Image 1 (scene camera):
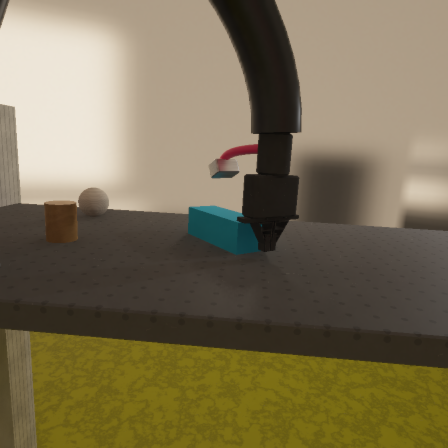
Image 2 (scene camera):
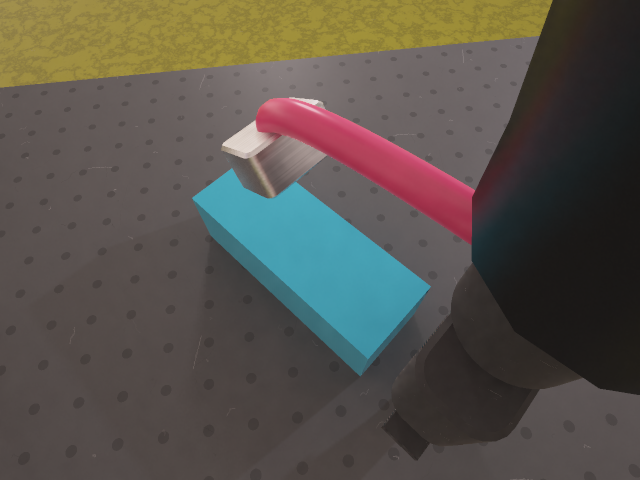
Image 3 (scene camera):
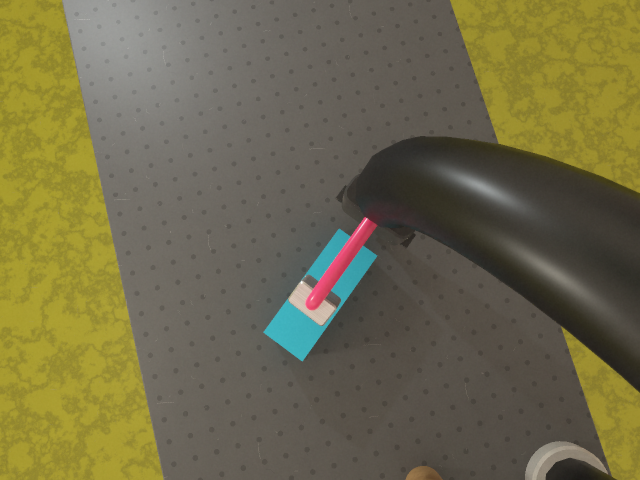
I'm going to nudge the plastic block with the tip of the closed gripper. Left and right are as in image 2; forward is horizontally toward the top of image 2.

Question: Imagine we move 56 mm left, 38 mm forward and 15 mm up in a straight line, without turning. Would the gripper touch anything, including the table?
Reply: Yes
